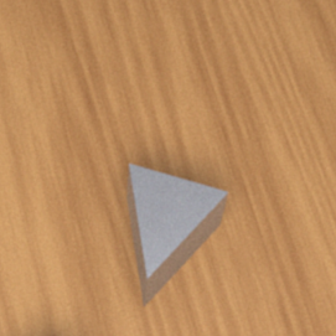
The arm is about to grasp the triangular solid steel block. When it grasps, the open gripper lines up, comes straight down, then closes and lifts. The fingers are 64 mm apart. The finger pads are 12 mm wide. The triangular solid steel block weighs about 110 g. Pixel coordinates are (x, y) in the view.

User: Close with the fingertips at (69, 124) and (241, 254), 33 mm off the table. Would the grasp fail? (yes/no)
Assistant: yes
